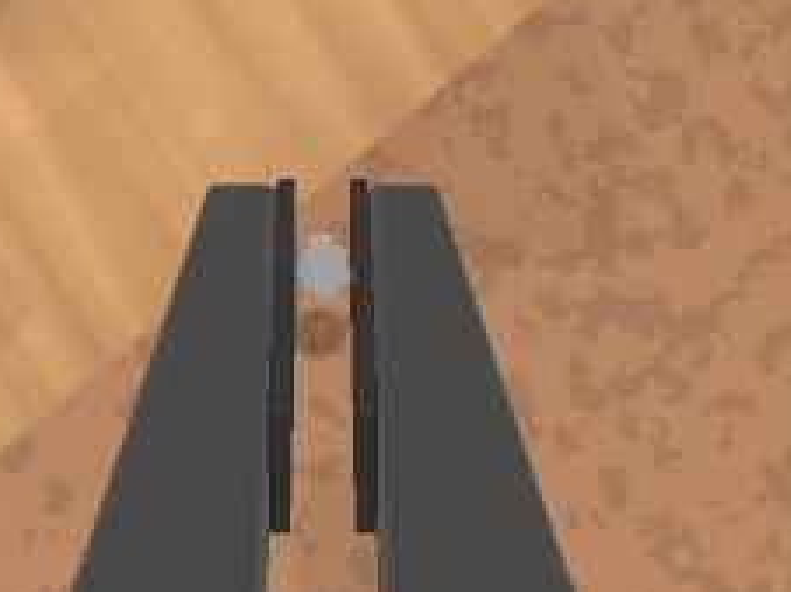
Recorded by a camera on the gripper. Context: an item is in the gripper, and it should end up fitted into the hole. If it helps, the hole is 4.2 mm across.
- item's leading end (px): [320, 248]
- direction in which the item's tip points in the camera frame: [-0.03, 0.04, 1.00]
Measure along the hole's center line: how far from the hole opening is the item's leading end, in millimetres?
Can't tell exactly when looking along the axis: roughly 0 to 16 mm. A side view would settle it.
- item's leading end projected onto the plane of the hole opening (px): [320, 269]
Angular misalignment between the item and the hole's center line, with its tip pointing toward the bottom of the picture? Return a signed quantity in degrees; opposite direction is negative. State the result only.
-17.4
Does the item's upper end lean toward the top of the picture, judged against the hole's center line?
no
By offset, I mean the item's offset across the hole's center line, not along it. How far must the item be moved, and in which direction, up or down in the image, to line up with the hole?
7 mm down
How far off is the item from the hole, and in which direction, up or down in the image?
7 mm up
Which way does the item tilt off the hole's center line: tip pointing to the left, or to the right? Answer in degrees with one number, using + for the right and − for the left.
-0.8
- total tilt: 17.4°
